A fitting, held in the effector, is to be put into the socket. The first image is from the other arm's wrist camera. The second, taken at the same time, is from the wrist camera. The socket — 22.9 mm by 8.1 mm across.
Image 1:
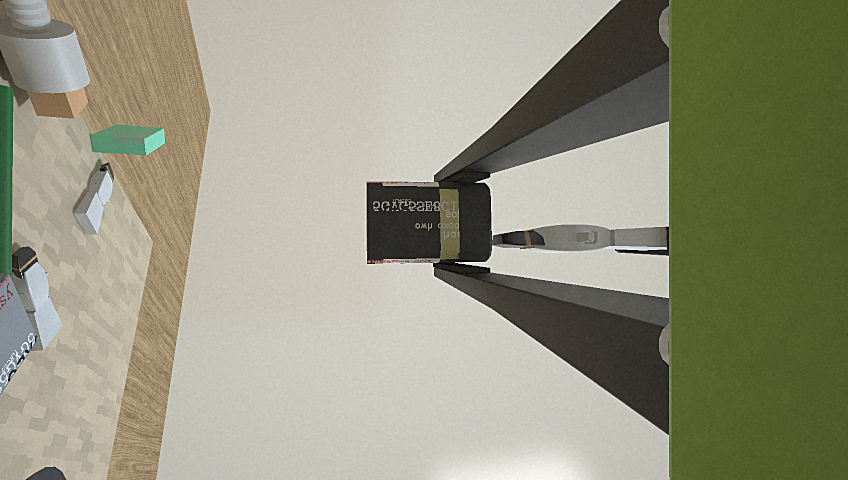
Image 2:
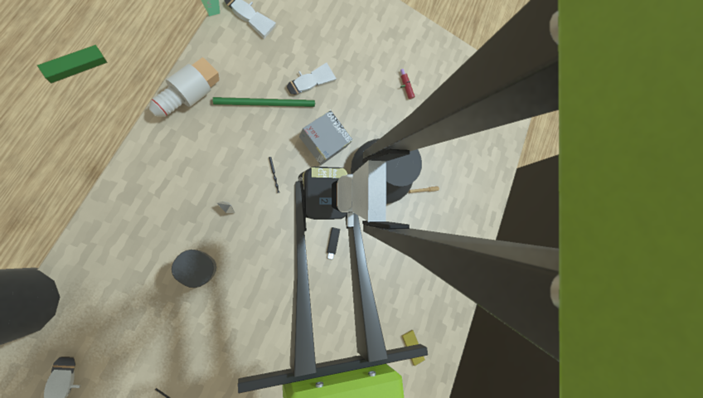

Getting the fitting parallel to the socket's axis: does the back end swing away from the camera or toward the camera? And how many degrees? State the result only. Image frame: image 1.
0 degrees
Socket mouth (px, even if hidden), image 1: [479, 242]
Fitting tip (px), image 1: [496, 239]
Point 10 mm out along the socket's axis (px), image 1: [504, 242]
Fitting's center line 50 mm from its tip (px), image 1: [613, 239]
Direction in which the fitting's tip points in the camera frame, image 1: [-0.99, 0.00, -0.15]
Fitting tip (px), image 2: [338, 195]
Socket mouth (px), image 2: [337, 195]
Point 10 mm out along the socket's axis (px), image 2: [340, 194]
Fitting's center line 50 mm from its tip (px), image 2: [361, 192]
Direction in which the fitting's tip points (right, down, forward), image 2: [-0.28, 0.01, 0.96]
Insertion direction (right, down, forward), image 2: [-0.28, 0.01, 0.96]
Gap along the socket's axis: 7.0 mm
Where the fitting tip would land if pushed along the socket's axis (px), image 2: [335, 195]
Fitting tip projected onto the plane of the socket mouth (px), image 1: [479, 239]
